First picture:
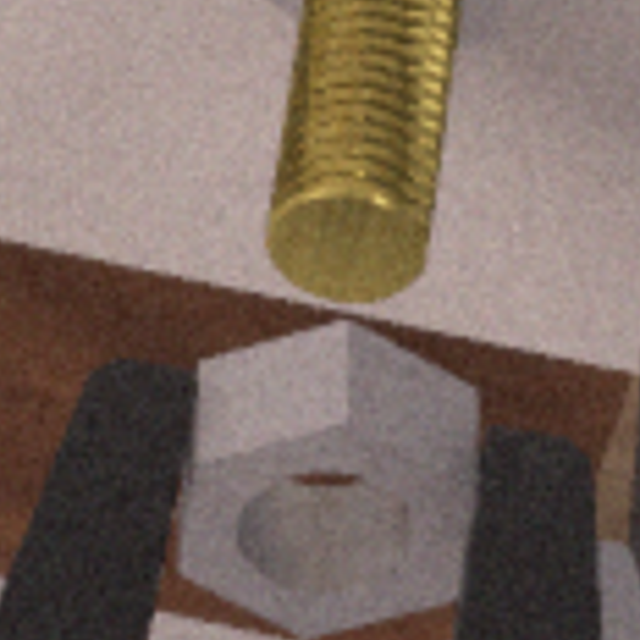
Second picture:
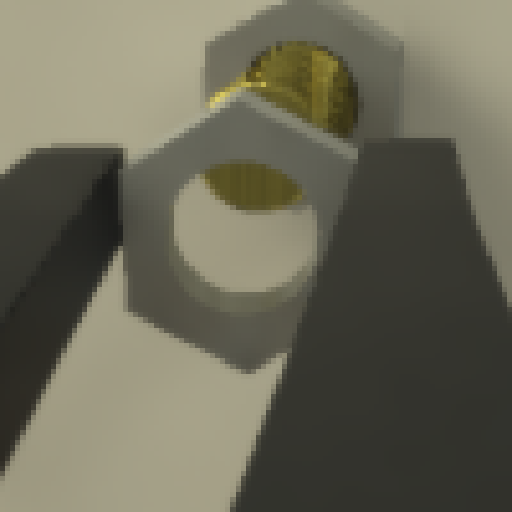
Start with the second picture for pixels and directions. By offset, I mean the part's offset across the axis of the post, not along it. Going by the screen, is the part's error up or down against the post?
The error is down on the screen.
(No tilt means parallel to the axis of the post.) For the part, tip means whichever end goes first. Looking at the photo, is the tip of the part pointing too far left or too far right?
It's pointing too far left.
